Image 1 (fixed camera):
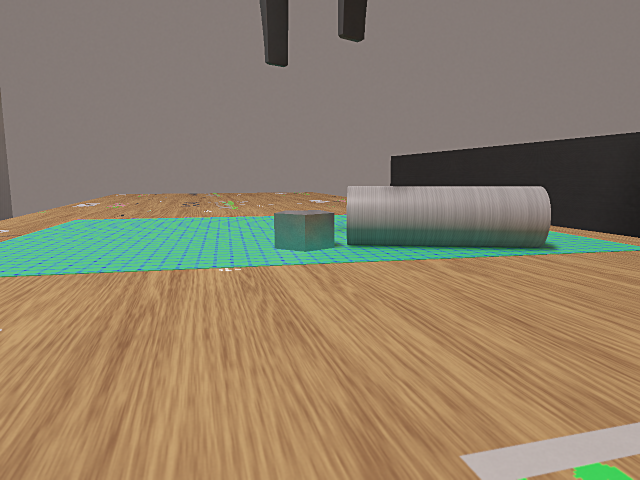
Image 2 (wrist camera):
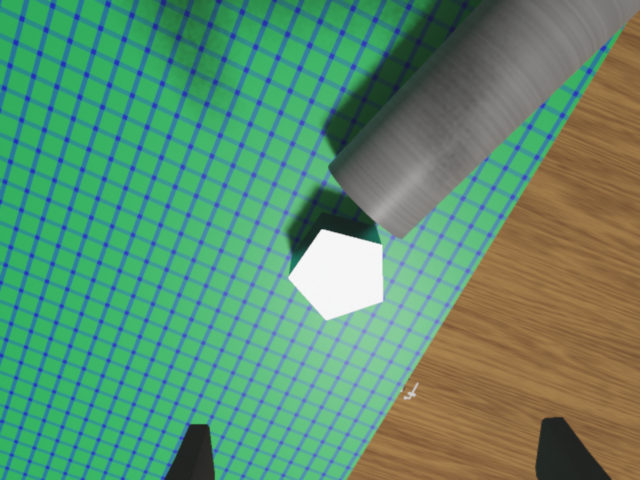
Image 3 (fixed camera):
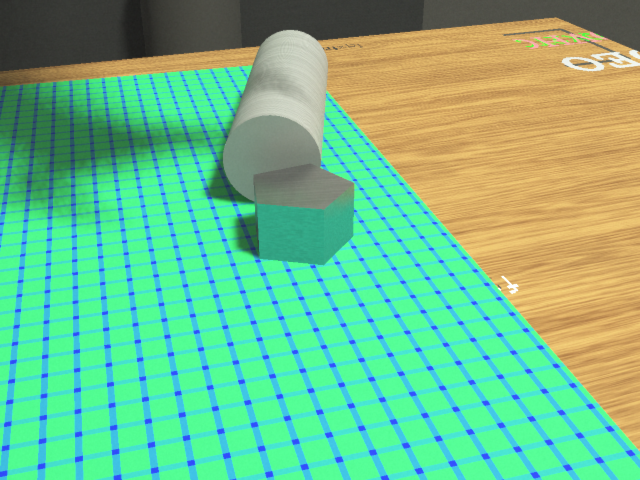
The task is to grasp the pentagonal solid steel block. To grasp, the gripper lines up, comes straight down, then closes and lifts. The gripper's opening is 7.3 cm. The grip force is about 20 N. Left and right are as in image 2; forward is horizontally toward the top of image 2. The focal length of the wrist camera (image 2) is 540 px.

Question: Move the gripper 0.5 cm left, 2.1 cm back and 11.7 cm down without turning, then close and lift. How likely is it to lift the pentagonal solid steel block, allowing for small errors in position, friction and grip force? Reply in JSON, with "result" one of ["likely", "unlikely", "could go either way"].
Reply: {"result": "could go either way"}

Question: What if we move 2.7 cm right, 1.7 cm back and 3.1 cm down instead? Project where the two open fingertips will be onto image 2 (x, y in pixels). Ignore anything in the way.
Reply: [331, 422] and [584, 417]

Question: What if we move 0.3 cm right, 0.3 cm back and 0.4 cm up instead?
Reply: [221, 472] and [555, 466]
